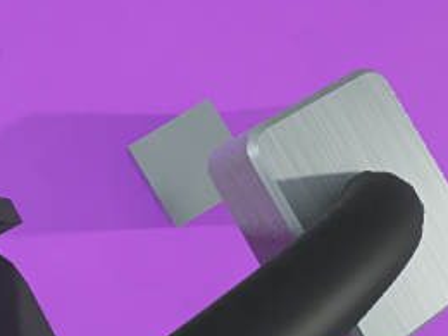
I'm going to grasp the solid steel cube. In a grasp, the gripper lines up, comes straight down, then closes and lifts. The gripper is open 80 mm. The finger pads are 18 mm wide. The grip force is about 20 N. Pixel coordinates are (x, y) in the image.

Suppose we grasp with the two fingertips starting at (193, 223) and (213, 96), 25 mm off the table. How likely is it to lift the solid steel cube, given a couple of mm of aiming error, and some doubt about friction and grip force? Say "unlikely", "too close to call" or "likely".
too close to call
